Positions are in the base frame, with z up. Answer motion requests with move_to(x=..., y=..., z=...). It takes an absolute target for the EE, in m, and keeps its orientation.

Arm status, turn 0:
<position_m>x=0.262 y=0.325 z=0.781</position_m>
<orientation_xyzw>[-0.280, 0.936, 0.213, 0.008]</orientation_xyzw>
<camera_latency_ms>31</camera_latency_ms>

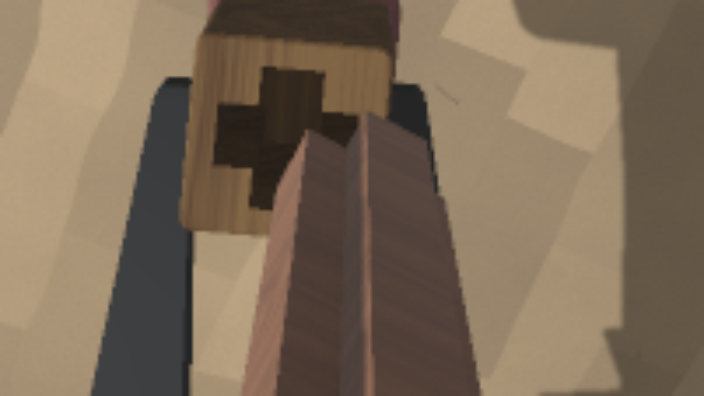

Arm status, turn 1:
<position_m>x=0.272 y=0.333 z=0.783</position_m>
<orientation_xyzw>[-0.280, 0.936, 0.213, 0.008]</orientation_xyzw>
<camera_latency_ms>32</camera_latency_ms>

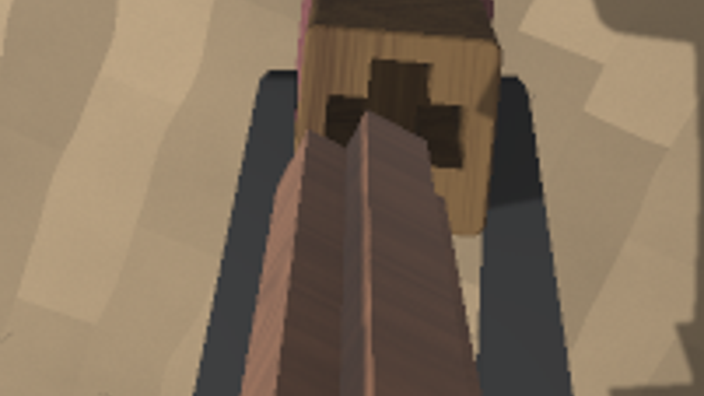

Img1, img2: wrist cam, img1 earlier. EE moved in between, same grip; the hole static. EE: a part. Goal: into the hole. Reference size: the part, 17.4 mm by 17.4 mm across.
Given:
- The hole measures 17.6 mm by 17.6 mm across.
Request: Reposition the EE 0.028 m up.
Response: move_to(x=0.272, y=0.333, z=0.811)

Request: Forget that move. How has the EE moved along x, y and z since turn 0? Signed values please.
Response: x=0.010 y=0.008 z=0.002
